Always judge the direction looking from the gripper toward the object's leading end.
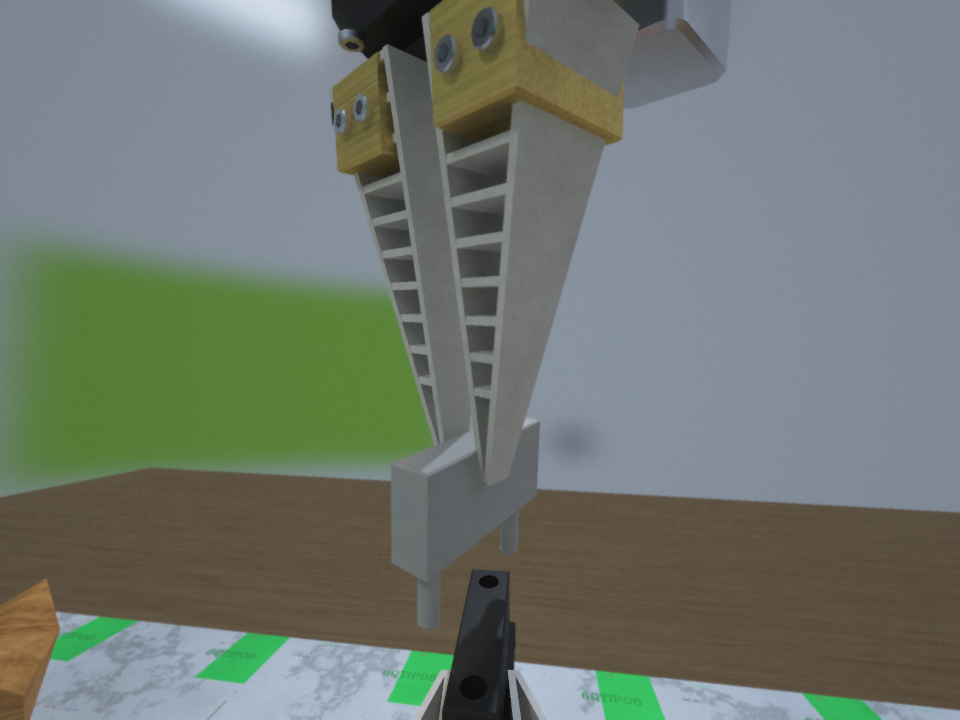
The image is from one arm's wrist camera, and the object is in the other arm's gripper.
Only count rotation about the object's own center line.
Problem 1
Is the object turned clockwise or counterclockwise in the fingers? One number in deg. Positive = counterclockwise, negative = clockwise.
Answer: 11

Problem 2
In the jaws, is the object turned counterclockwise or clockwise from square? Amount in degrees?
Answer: 11° counterclockwise
